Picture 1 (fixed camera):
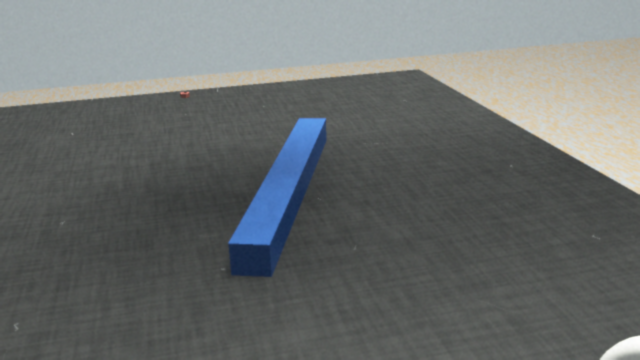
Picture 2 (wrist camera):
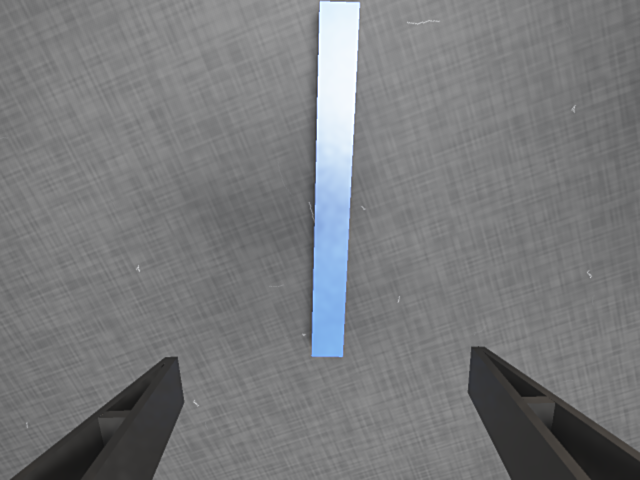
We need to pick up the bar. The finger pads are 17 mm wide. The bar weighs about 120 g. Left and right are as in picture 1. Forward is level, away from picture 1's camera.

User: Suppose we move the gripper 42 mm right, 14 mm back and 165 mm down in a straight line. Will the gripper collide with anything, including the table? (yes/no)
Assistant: no
